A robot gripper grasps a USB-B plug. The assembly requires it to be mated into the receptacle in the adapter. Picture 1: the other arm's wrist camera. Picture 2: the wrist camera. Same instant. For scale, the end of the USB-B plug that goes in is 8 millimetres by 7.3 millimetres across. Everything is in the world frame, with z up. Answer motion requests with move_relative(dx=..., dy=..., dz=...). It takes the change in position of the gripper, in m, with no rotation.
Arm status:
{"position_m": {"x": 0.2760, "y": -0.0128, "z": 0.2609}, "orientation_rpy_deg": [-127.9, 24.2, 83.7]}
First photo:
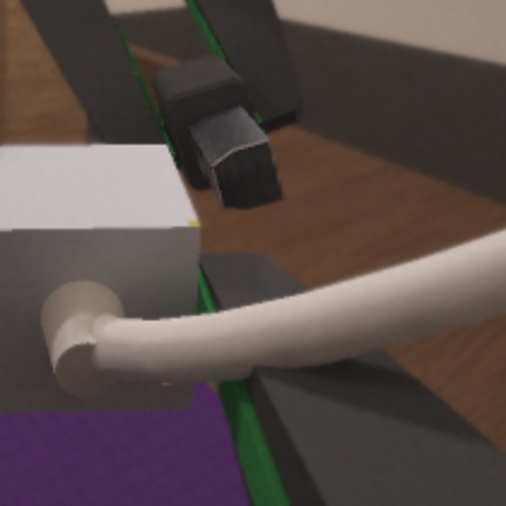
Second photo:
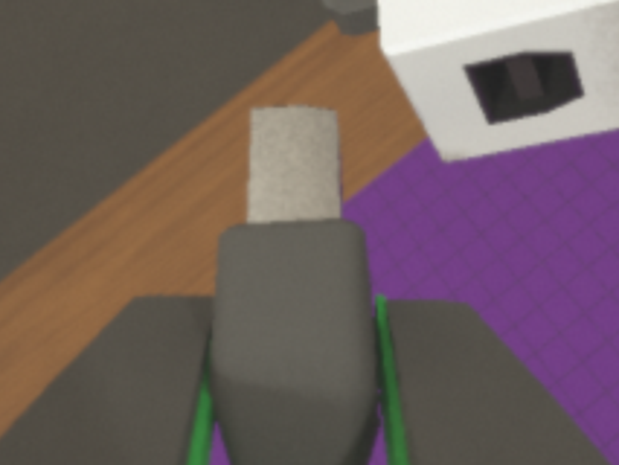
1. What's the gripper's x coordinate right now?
0.2760
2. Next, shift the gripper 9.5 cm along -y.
move_relative(dx=0.0000, dy=-0.0950, dz=0.0000)
